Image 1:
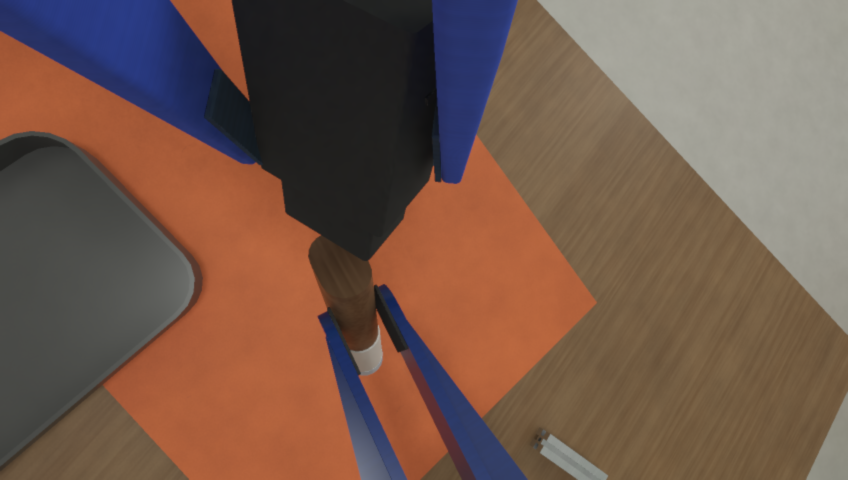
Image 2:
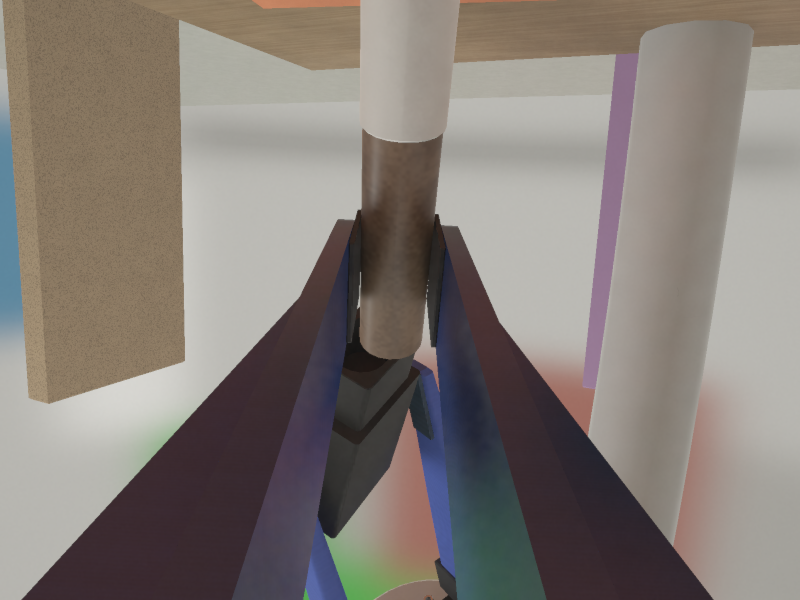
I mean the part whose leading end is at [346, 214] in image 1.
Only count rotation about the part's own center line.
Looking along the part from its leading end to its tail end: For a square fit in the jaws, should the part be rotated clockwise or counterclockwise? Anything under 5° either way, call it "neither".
clockwise
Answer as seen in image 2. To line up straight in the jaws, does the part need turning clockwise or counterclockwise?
clockwise
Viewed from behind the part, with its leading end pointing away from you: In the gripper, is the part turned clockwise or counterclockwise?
clockwise
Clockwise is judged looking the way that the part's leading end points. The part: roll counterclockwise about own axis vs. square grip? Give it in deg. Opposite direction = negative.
-23
